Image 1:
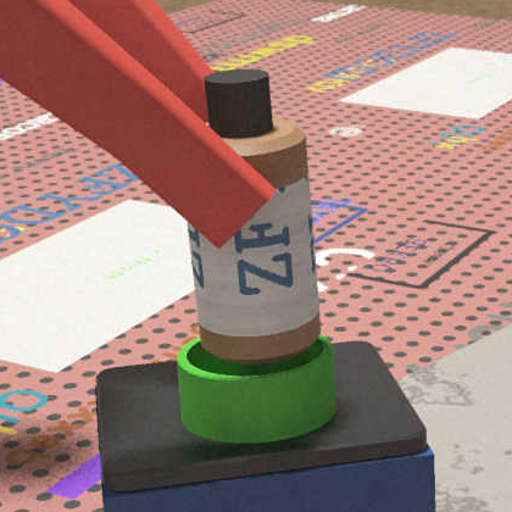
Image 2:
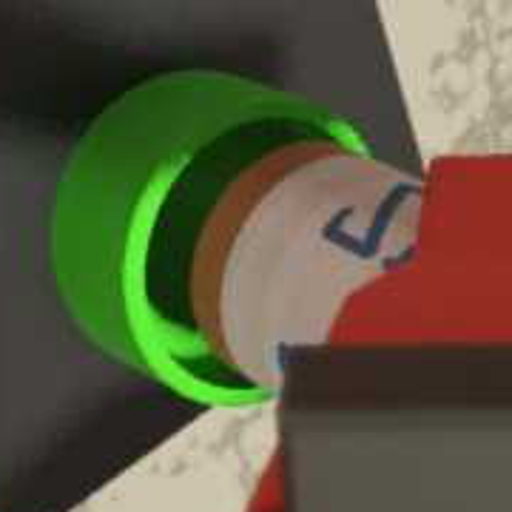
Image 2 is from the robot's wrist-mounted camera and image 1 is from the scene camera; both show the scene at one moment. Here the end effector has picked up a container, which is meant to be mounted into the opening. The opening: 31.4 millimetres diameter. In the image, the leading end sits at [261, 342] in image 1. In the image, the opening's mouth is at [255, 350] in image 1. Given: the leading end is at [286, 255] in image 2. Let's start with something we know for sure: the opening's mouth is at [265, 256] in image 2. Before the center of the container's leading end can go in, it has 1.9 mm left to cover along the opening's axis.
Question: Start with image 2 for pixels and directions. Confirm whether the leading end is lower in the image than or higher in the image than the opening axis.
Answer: Higher

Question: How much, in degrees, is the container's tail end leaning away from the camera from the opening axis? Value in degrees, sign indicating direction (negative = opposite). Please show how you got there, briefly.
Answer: If it were straight, the container would be seen about 41° from end-on
It's seen about 42° from end-on
Its tail end leans 42 - 41 = 1° away from the camera, so its leading end points towards the camera
Answer: 1

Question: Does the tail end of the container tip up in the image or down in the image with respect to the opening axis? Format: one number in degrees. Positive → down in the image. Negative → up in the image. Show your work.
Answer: Leading end at [286, 255]
10 mm back along its center line: [341, 286]
If it were straight, that would be at [342, 280]
The difference has a component of 5.9 px down in the image
At about 9.31 px/mm, that's 5.9 / 9.31 = 0.6 mm
Its tail end leans asin(0.6 / 10) = 3° that way, so its leading end points up in the image
Answer: 3
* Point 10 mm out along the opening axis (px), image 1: [252, 309]
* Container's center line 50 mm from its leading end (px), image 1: [241, 132]
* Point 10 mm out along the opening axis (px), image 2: [320, 281]
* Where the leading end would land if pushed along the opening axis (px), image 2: [276, 251]
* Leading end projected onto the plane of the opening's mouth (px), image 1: [262, 350]

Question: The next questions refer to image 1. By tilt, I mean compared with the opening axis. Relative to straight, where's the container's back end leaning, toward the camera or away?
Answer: It's leaning toward the camera.
